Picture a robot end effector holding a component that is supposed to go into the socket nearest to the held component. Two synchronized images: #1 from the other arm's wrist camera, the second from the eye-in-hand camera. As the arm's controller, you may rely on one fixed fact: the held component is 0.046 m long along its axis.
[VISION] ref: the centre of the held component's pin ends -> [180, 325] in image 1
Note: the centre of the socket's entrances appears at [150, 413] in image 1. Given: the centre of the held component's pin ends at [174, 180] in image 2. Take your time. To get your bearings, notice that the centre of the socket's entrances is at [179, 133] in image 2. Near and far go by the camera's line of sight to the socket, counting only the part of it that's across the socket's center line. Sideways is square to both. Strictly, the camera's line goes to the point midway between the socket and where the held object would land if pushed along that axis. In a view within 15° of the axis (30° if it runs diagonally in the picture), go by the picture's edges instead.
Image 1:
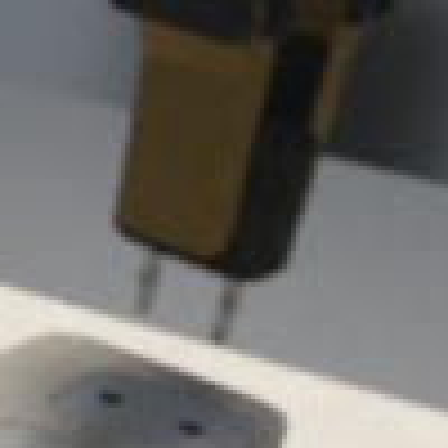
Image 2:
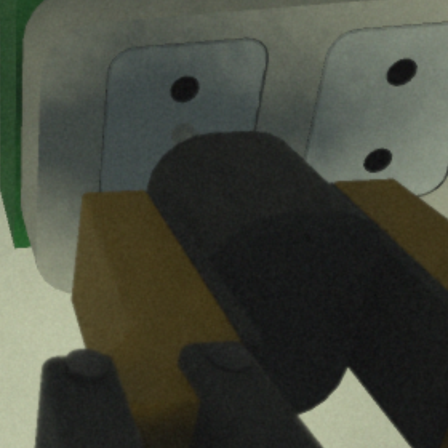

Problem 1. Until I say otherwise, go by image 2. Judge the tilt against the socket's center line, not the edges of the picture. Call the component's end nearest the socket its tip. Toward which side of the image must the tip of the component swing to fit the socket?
Right

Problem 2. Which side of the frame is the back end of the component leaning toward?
Right

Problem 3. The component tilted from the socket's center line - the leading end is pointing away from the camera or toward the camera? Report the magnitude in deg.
0°

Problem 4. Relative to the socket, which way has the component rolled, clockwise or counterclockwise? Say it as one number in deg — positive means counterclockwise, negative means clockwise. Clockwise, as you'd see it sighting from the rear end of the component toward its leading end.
-3
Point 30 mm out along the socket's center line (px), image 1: [179, 279]
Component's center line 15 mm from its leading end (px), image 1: [196, 259]
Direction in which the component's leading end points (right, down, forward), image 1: [-0.20, 0.89, 0.40]
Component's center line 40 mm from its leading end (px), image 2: [266, 307]
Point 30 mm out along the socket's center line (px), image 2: [231, 210]
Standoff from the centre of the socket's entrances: 1.84 cm
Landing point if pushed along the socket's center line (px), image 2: [147, 136]
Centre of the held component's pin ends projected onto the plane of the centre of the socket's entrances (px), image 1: [163, 405]

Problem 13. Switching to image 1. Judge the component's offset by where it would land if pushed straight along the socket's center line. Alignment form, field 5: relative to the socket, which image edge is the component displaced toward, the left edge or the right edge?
Right edge

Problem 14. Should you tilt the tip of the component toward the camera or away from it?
toward
